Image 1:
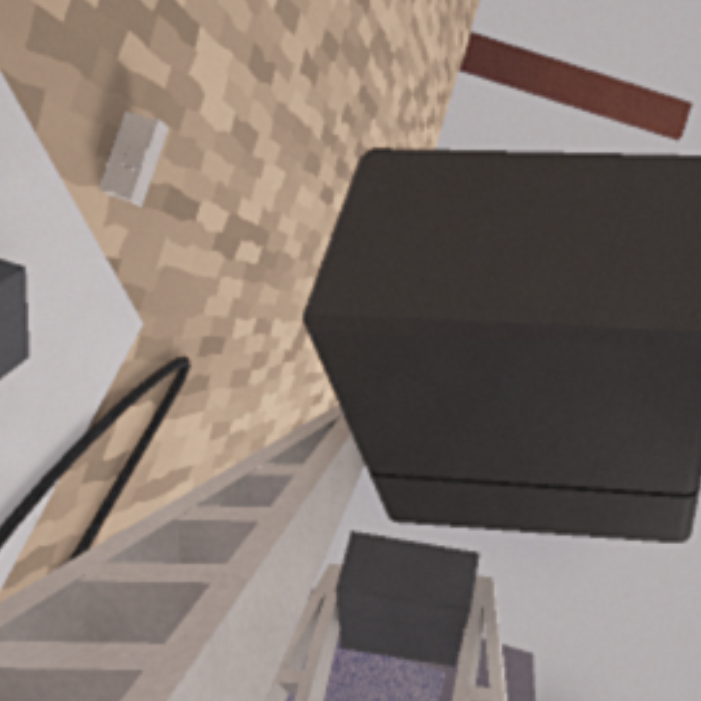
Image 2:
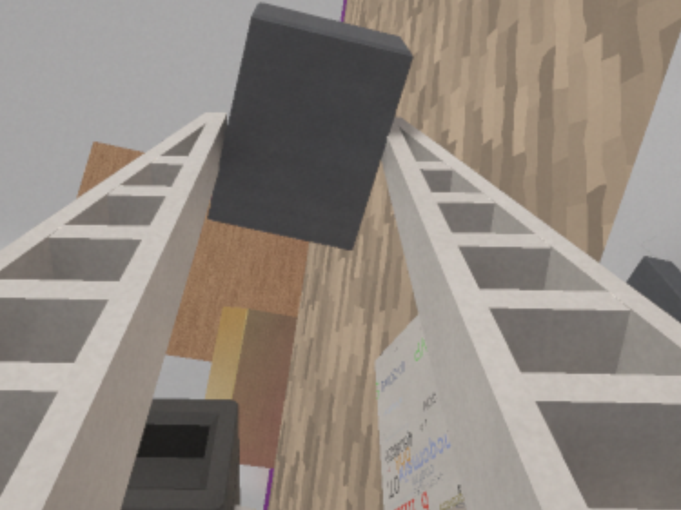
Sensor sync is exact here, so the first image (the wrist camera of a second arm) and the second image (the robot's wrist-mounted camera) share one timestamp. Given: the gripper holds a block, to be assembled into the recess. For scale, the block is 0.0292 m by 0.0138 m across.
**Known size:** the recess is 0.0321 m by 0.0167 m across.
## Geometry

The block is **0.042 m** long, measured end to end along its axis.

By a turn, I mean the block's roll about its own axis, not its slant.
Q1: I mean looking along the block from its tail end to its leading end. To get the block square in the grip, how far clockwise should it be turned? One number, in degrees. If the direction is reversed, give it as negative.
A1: 0.0
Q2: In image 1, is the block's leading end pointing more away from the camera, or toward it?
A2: Toward
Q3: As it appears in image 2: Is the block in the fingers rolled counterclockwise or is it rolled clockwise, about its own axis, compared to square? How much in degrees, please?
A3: 0.0°
